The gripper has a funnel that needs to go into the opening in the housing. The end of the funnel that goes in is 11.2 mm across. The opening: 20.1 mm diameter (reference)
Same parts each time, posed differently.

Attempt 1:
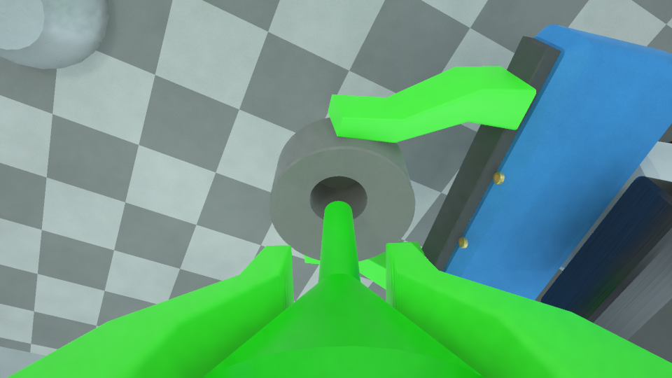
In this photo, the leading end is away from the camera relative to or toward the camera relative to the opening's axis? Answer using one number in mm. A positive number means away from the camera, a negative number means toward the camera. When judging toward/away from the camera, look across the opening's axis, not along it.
-2.3

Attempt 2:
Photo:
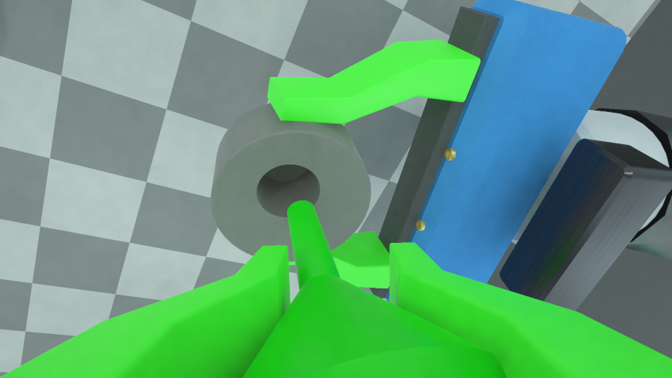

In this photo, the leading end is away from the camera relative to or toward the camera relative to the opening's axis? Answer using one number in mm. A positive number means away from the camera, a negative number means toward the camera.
+6.3

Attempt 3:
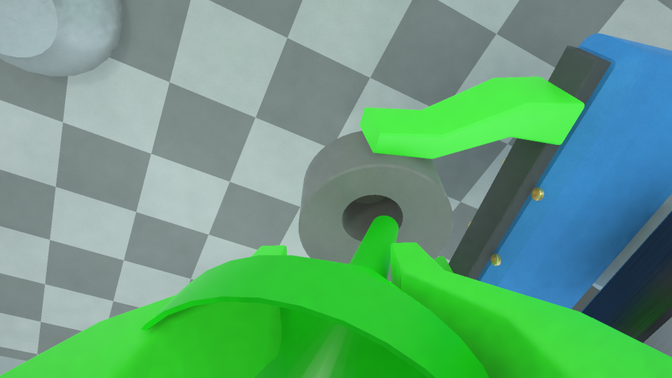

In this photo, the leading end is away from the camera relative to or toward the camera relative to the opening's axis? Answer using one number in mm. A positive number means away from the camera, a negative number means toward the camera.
+2.7

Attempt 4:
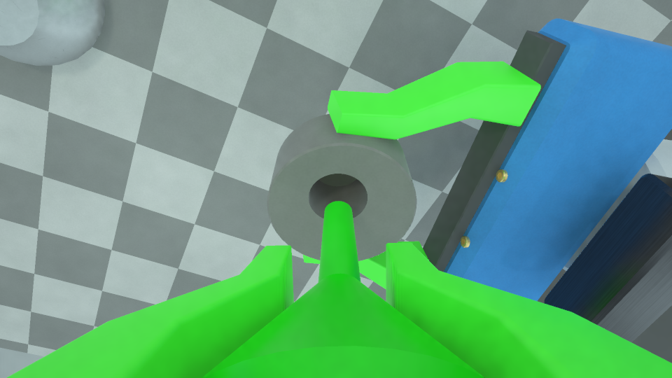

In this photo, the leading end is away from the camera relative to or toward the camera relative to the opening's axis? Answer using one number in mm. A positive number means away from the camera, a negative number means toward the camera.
0.0

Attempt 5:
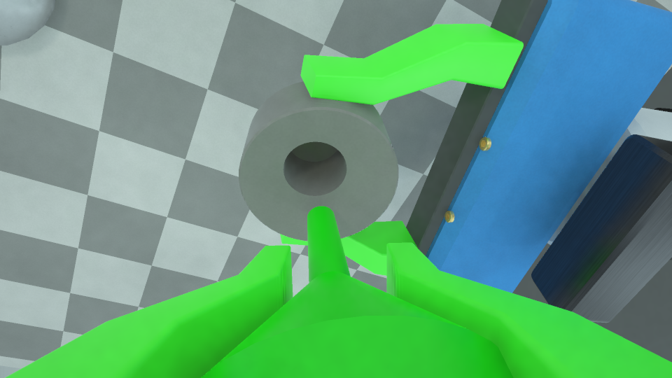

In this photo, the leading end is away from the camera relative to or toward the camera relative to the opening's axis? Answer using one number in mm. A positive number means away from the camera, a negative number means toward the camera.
+14.6

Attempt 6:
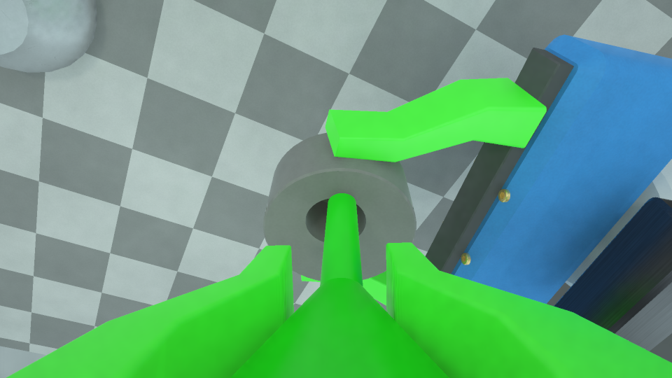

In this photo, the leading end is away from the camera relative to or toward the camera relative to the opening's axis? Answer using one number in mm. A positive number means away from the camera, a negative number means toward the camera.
-8.3

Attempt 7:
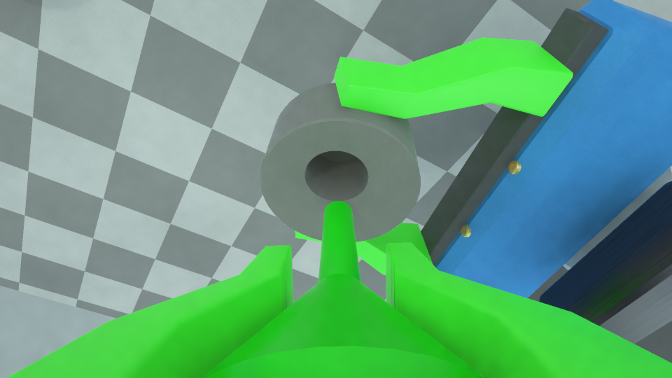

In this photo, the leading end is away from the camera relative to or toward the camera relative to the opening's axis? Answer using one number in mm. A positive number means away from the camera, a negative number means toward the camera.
+10.7
